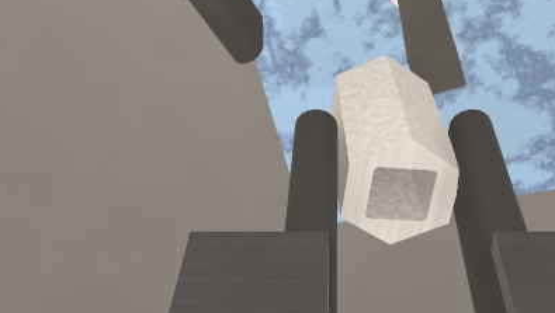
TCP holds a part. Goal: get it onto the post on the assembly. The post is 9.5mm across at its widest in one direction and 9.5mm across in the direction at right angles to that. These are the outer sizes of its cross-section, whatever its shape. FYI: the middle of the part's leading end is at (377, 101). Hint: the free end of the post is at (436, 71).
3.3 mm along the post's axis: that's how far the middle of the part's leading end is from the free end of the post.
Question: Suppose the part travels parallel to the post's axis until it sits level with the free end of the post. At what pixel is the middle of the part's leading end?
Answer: (377, 92)

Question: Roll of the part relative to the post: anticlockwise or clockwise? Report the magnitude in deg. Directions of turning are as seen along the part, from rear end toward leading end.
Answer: 26° clockwise

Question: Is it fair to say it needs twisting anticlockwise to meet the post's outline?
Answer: Yes

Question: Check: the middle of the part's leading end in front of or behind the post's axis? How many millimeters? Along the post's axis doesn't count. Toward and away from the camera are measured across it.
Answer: 2.7 mm behind

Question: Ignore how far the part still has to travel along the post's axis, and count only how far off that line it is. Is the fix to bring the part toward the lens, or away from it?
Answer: Toward the lens, 2.7 mm.

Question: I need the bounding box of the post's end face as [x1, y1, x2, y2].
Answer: [406, 43, 466, 98]

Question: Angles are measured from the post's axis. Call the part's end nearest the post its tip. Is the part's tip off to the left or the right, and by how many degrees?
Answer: The left, 5°

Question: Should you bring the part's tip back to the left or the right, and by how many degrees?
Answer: The right, 5°

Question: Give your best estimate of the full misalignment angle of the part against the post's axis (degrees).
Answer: 5
